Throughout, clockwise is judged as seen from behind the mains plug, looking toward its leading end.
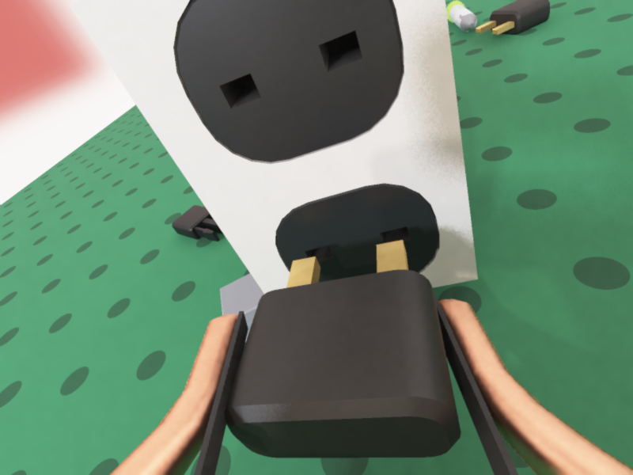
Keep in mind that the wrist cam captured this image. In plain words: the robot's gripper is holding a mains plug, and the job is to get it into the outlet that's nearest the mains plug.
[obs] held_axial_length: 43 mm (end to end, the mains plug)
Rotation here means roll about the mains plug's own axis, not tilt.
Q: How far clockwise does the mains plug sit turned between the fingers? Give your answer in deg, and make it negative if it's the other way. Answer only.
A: -14.8
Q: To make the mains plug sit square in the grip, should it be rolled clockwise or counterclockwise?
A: Clockwise
